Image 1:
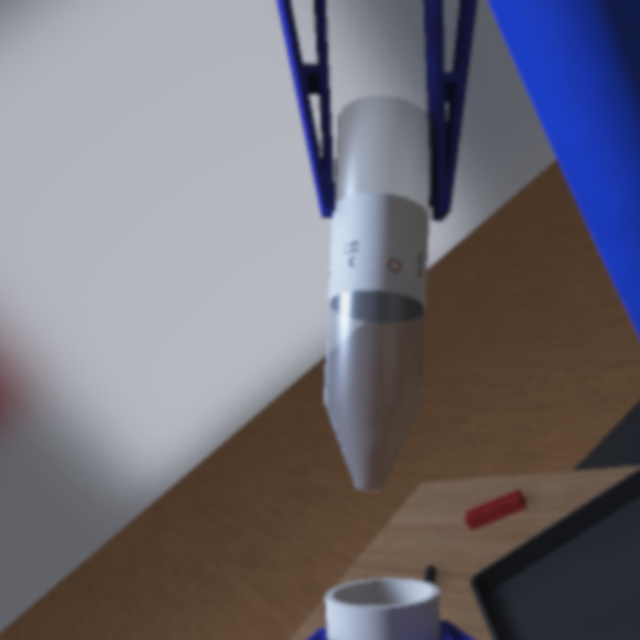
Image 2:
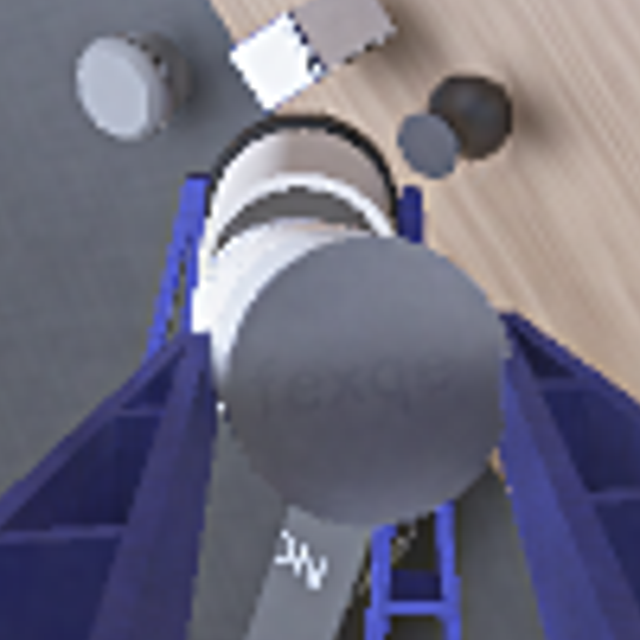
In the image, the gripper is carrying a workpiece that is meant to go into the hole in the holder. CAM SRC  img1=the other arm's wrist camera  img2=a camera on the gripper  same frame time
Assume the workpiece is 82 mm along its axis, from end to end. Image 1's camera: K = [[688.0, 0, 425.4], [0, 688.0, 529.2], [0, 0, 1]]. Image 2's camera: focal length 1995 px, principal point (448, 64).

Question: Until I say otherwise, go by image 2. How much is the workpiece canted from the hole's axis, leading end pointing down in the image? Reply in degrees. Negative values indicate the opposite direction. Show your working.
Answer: Leading end at (279, 308)
50 mm back along its center line: (325, 344)
If it were straight, that would be at (268, 440)
The difference has a component of 92.1 px up in the image
At about 10.8 px/mm, that's 92.1 / 10.8 = 8.5 mm
Its back end leans asin(8.5 / 50) = 10° that way, so its leading end points down in the image
Answer: 10
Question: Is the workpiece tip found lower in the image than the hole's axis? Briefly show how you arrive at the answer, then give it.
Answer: Leading end at (279, 308), hole at (299, 274)
Gap along the axis ≈ 23.3 mm
Pushed straight in, it lands at (283, 264)
Its miss has a component of 10.8 px up in the image
Scale that way ≈ 7.75 px/mm
Offset = 10.8 / 7.75 = 1.4 mm
Answer: no
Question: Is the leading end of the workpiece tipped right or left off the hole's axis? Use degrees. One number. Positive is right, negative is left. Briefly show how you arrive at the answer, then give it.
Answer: Leading end at (279, 308)
50 mm back along its center line: (325, 344)
If it were straight, that would be at (268, 440)
The difference has a component of 57.6 px right
At about 11.13 px/mm, that's 57.6 / 11.13 = 5.2 mm
Its back end leans asin(5.2 / 50) = 6° that way, so its leading end points left
Answer: -6
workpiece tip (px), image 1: (368, 490)
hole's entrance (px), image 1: (382, 592)
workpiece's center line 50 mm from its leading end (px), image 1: (379, 268)
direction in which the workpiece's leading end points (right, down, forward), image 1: [-0.05, 1.00, -0.01]
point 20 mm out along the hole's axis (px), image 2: (297, 313)
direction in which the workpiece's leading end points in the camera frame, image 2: [-0.17, 0.05, 0.98]
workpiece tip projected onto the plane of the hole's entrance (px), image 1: (373, 591)
